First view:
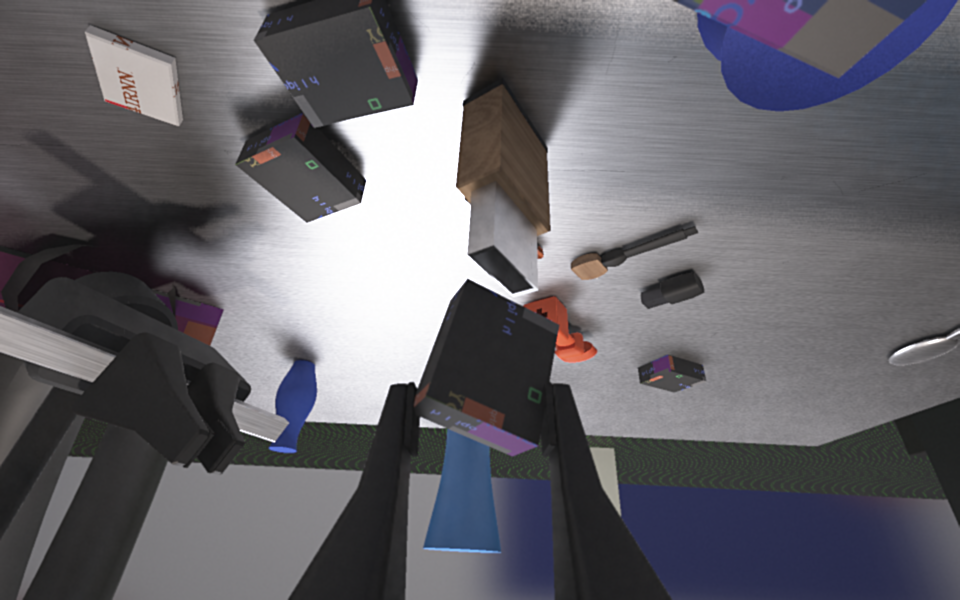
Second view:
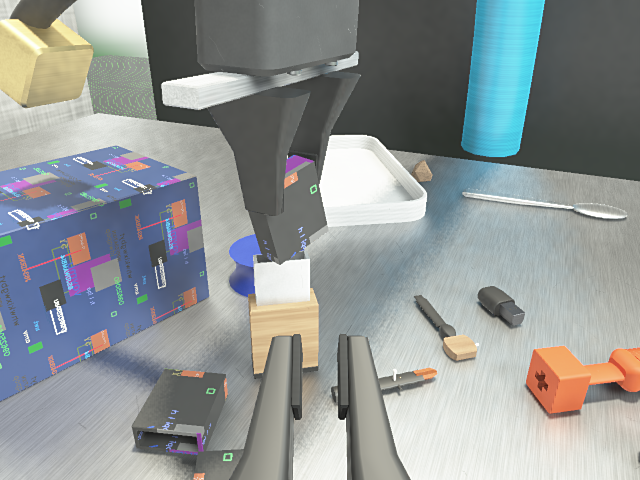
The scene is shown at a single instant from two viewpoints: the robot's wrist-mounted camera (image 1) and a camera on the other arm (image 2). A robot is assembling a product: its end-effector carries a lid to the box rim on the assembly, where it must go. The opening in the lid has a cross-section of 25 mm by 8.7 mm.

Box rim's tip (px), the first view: [504, 273]
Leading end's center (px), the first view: [504, 311]
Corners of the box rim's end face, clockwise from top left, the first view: [466, 254], [493, 244], [538, 290], [513, 297]
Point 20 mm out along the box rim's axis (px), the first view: [503, 339]
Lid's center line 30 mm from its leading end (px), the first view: [477, 409]
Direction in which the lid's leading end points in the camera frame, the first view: [0.24, -0.77, 0.59]
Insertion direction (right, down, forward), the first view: [0.04, -0.86, 0.51]
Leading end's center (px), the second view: [295, 243]
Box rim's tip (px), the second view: [281, 256]
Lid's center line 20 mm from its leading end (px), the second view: [285, 204]
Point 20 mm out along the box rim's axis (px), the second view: [279, 216]
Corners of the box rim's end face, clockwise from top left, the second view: [252, 254], [306, 250], [309, 258], [254, 263]
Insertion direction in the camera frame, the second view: [-0.01, 0.89, 0.45]
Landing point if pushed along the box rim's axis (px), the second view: [296, 259]
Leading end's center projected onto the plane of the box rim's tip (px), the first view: [504, 287]
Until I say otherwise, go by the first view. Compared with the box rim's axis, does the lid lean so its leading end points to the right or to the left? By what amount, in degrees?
Right, 11°
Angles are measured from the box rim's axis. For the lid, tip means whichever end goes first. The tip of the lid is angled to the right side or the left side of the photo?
It is angled to the right side.
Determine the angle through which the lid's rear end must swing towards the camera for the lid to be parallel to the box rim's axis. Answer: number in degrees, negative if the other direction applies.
-7
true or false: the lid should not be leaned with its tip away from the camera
true
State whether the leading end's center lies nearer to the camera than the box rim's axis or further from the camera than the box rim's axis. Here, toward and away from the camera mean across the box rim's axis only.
Further
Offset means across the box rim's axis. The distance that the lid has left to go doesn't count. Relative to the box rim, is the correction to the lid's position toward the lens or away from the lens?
Toward the lens
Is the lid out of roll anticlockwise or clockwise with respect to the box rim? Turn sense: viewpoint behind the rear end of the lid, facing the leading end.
Anticlockwise
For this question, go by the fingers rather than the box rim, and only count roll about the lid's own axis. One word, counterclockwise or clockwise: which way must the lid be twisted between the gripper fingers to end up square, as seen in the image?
counterclockwise
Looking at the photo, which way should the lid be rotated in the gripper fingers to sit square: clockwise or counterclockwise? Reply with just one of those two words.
counterclockwise
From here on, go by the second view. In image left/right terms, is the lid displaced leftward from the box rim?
No
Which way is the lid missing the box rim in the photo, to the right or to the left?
It's missing it to the right.
